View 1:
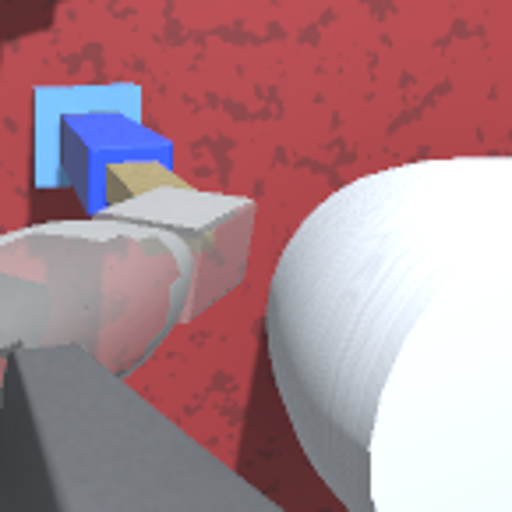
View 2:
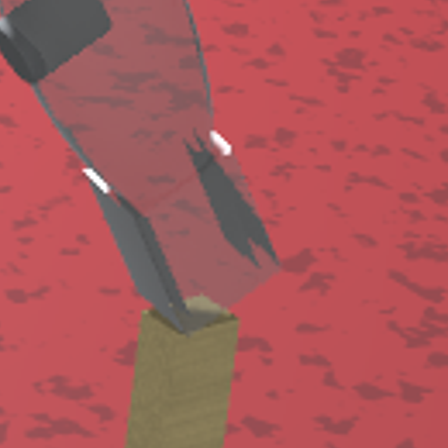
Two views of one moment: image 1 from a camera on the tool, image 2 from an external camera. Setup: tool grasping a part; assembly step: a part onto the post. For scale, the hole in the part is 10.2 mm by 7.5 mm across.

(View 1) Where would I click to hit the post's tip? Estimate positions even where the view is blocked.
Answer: [179, 229]

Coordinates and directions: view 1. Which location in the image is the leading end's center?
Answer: [201, 233]

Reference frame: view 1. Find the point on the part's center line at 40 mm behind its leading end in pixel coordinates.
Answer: [61, 308]

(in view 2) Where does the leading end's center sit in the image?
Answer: [209, 280]

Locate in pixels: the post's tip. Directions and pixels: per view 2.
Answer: [190, 314]

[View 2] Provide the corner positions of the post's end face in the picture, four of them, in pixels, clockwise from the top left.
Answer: [141, 310], [202, 294], [240, 318], [179, 334]

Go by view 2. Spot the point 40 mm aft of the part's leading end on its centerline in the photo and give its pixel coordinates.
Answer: [106, 40]

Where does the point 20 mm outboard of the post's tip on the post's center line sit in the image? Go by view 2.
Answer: [210, 158]

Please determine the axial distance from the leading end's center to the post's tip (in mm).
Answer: 4 mm

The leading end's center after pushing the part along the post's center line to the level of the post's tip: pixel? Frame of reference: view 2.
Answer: [205, 310]

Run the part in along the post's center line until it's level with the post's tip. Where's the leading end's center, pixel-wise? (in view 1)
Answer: [195, 228]

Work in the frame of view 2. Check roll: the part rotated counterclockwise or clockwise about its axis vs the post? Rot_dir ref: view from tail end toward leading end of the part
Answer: clockwise

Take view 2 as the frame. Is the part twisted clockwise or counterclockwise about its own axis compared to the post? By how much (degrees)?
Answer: clockwise, 8 degrees

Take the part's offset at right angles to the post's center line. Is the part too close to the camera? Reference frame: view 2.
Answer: No.

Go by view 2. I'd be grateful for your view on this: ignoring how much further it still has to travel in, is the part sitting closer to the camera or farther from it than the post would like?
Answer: farther

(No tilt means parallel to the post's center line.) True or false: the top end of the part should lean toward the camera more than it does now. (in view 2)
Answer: False

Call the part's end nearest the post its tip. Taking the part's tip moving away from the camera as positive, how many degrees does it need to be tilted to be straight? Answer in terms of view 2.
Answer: -23°

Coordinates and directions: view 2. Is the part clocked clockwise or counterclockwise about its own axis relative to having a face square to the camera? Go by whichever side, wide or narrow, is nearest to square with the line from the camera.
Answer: counterclockwise
